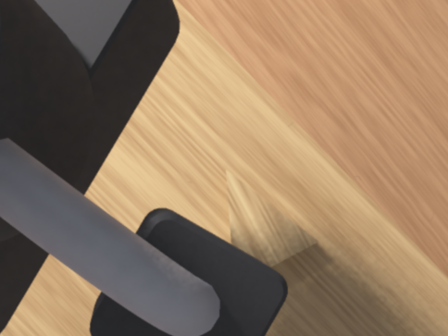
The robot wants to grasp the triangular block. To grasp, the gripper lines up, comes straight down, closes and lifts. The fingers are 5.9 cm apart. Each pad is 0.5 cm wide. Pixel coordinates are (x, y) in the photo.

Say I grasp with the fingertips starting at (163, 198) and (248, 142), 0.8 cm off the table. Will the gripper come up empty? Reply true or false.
true
